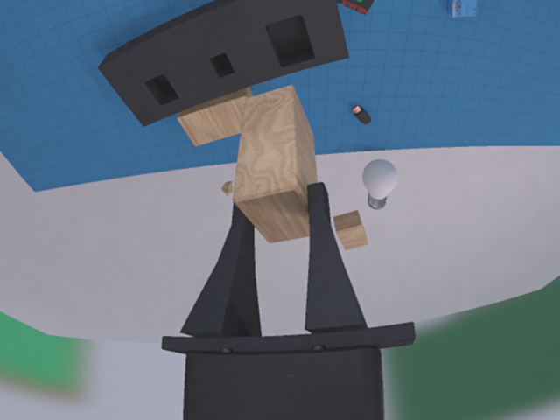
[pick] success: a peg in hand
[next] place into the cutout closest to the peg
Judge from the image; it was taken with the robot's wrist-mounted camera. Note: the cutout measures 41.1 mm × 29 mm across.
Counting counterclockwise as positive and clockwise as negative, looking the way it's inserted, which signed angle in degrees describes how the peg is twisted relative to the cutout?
2°
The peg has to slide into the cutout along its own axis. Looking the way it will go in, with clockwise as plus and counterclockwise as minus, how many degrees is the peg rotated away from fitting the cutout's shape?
-2°
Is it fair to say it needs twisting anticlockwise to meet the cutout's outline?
No
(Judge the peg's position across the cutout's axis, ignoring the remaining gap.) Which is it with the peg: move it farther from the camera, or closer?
Move it closer to the camera, 4 mm.
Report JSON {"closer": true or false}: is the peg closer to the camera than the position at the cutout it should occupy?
{"closer": false}
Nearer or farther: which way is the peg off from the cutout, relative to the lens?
Farther
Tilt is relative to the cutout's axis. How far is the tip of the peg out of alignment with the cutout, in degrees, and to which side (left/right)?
4 degrees, right
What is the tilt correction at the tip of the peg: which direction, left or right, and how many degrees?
Left, 4°
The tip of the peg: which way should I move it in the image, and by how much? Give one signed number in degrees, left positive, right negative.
4°
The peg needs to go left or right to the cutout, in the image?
Right
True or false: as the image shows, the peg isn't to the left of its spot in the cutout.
False
